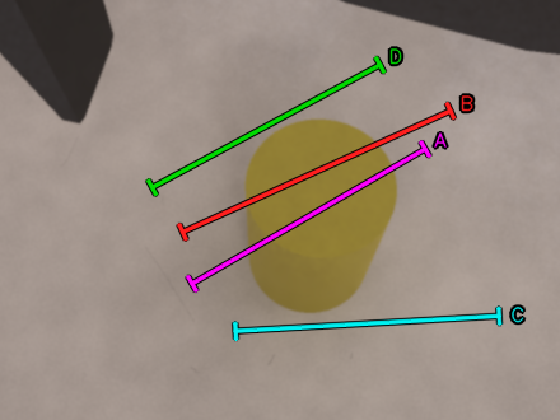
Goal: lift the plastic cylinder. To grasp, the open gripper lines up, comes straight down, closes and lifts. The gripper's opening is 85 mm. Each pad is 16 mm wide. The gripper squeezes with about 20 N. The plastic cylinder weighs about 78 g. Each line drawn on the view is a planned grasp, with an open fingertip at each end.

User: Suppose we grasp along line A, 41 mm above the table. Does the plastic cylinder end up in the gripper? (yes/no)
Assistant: yes
